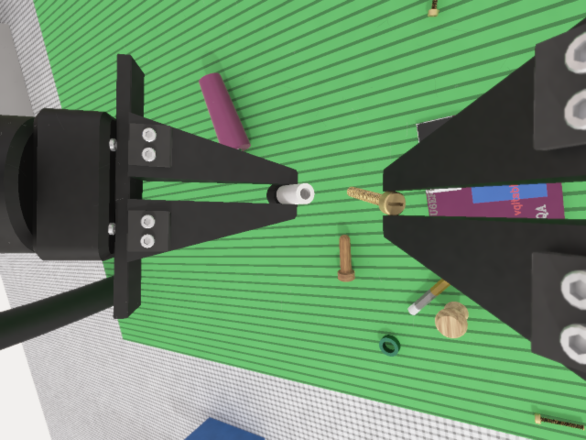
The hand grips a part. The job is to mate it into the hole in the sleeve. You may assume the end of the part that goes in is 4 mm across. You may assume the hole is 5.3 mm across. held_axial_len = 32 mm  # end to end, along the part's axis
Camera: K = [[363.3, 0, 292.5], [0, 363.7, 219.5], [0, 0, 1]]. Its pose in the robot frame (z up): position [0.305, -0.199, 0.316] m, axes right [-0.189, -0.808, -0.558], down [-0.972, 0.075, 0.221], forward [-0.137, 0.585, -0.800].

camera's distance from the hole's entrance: 16.2 cm
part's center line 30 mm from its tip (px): (392, 203)
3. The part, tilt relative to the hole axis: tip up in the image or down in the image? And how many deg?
up, 8 degrees
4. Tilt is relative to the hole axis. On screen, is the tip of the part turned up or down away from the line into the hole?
up
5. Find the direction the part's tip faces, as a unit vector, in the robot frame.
[0.11, 0.76, -0.64]
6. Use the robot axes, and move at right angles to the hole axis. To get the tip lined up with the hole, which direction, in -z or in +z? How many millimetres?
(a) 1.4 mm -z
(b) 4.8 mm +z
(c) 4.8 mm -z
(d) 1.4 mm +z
b
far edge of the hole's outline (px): (310, 193)
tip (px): (351, 191)
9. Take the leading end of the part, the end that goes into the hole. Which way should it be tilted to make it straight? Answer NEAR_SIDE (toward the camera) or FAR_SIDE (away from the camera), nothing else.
NEAR_SIDE
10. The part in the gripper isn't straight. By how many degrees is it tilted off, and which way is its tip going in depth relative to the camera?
12°, tip away from the camera
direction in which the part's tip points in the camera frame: [-0.28, -0.20, 0.94]
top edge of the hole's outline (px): (305, 187)
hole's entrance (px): (305, 193)
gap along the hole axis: 26.3 mm
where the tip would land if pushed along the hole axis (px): (316, 193)
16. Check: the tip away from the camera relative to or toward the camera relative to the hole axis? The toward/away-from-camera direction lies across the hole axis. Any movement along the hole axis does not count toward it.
away
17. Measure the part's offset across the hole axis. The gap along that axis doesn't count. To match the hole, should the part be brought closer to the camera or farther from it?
Closer
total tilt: 14 degrees
